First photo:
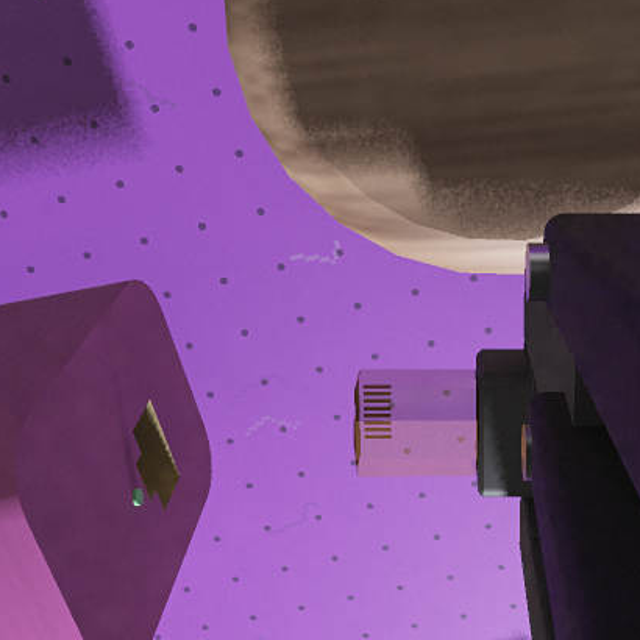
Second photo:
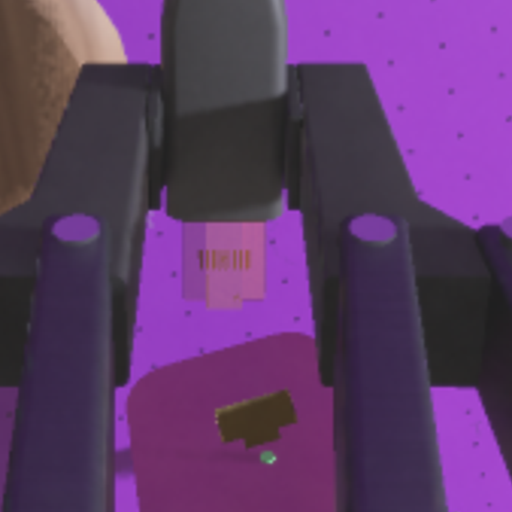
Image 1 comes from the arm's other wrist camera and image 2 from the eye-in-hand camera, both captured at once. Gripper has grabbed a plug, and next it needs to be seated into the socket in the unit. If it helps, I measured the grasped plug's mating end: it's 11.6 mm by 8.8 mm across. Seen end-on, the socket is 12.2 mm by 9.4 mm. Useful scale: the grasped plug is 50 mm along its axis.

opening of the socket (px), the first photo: (157, 455)
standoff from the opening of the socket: 0.026 m
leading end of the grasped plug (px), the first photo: (357, 422)
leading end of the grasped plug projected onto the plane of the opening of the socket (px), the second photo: (257, 415)
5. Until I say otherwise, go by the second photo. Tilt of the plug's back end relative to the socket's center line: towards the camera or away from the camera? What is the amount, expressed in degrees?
away, 1°
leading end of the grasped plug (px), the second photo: (224, 286)
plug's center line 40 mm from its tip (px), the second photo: (224, 38)
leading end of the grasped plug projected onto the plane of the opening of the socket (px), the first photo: (157, 456)
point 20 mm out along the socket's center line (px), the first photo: (309, 428)
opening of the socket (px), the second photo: (256, 415)
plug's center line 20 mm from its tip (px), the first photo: (517, 421)
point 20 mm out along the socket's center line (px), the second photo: (231, 318)
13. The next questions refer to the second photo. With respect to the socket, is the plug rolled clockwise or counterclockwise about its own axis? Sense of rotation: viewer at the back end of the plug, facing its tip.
clockwise
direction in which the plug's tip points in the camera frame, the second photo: [0.00, 0.92, 0.40]
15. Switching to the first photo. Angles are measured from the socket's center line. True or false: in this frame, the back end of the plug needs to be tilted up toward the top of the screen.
True
